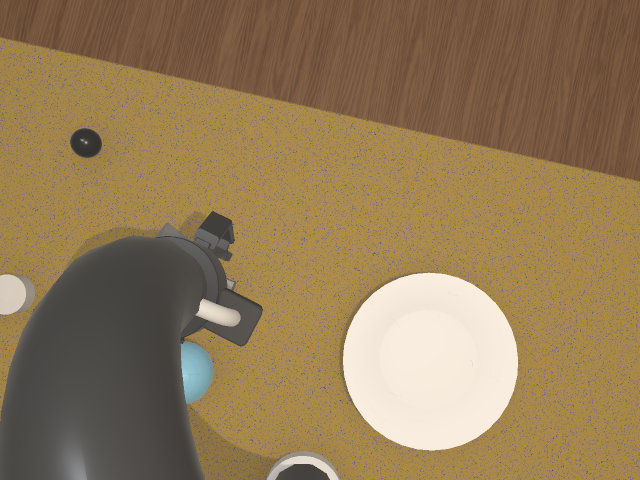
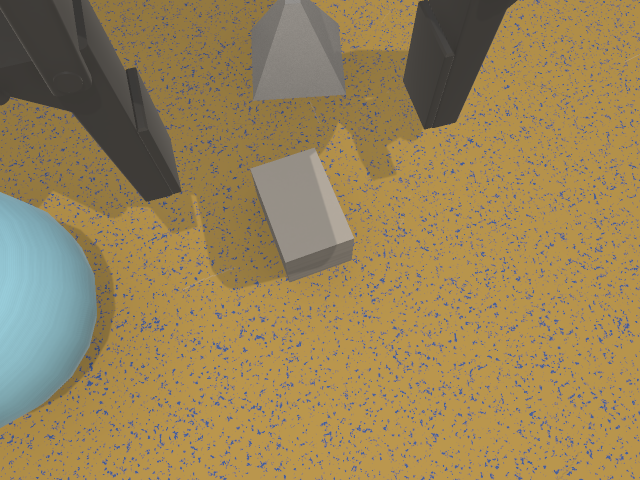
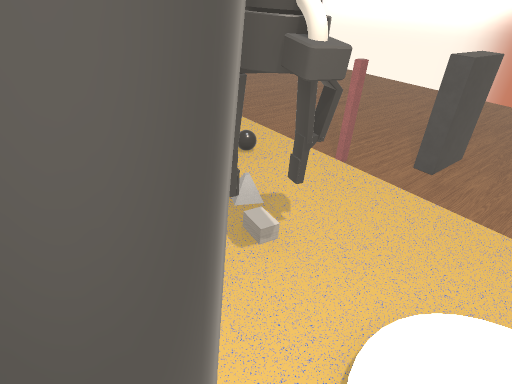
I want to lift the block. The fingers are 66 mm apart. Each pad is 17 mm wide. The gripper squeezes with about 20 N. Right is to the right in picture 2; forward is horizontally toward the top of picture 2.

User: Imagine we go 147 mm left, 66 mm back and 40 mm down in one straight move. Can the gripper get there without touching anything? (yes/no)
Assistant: no
